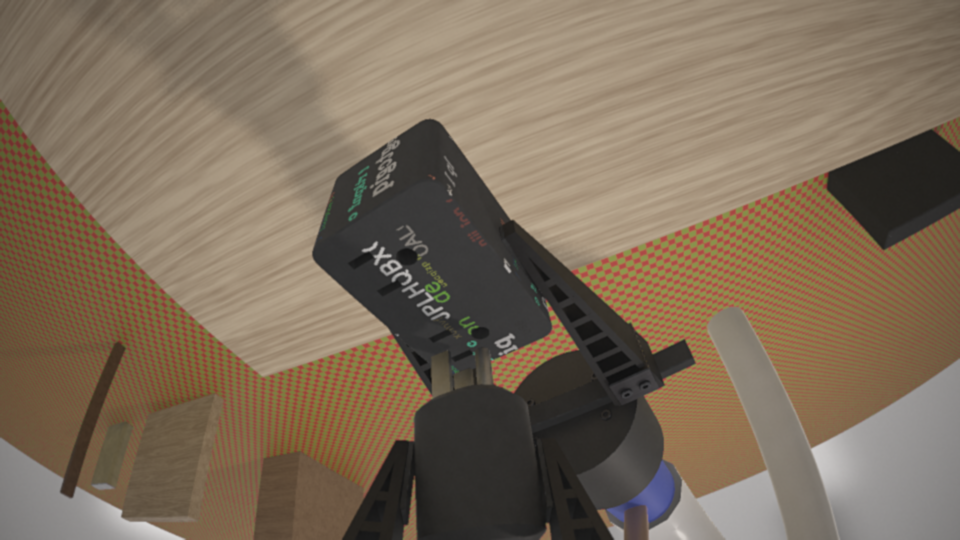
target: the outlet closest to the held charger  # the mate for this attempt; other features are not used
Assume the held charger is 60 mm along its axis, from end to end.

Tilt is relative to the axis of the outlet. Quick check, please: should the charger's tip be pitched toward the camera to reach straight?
No
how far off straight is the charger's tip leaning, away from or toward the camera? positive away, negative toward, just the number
-5°
